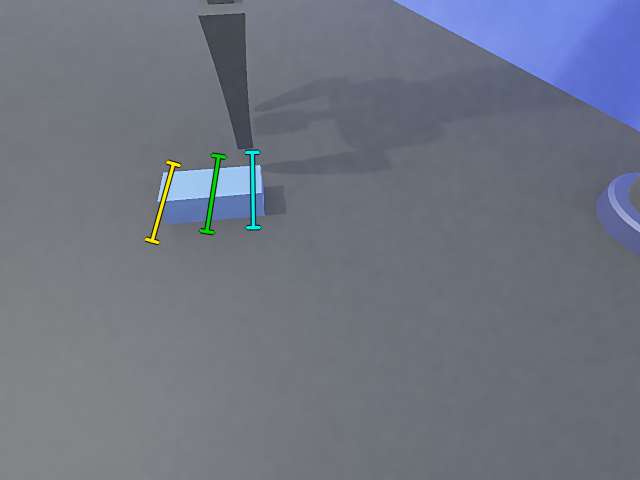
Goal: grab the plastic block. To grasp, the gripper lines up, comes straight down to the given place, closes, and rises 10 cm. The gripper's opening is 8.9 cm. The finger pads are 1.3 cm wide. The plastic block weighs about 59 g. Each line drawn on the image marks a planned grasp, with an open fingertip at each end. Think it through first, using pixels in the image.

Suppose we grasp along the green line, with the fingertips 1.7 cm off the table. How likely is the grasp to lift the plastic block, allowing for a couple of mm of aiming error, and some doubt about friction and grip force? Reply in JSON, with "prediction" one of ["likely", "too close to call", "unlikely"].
Open fingertips: (218, 156) and (206, 231)
Way in: clear.
The fingers overlap it by 0.8 cm from their tips.
Width at the pads: 3.4 cm
Once gripped, the pads press on it head-on.
Weight: about 59 g
Center of mass: (214, 194), 0.1 cm horizontally from the middle of where it's gripped
The pads can hold that.
Answer: {"prediction": "likely"}
